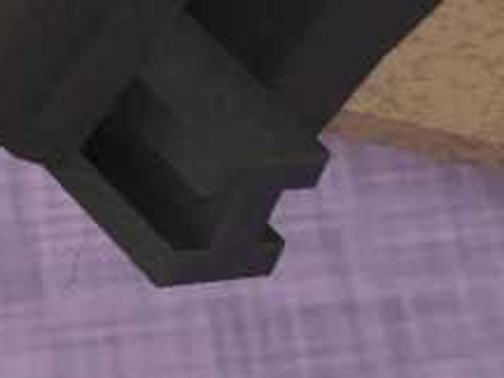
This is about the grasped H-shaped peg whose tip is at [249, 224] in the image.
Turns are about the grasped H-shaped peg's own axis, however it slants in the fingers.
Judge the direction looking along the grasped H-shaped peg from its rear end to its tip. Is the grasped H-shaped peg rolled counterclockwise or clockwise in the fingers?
Clockwise
